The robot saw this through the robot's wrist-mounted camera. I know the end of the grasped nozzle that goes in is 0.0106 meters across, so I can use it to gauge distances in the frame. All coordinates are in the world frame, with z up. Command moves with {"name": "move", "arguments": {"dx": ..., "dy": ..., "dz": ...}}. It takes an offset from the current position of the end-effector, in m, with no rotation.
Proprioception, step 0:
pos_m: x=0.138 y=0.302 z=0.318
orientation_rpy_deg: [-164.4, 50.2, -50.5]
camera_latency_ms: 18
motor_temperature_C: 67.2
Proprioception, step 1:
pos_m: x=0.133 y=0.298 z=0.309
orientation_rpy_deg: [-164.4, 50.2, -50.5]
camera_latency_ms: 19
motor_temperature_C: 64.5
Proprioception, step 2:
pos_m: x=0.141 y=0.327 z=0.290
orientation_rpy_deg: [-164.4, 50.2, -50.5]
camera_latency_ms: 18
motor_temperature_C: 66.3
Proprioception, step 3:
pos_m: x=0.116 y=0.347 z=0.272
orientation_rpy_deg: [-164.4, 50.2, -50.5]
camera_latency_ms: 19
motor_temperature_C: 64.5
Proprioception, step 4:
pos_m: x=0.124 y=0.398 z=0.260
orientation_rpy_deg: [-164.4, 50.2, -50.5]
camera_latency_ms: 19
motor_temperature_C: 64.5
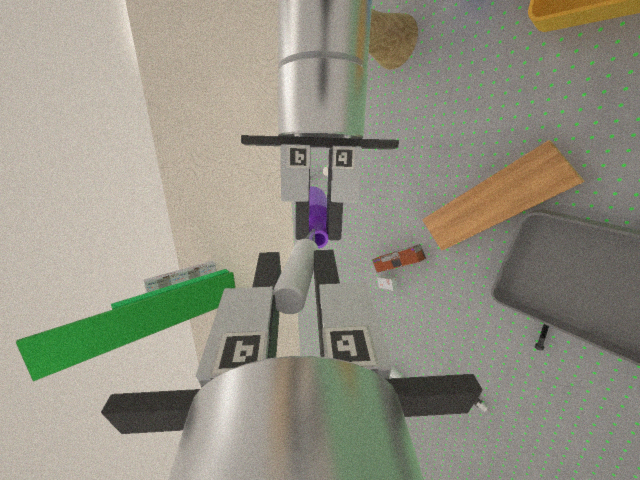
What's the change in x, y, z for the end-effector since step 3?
x=0.008 y=0.051 z=-0.012
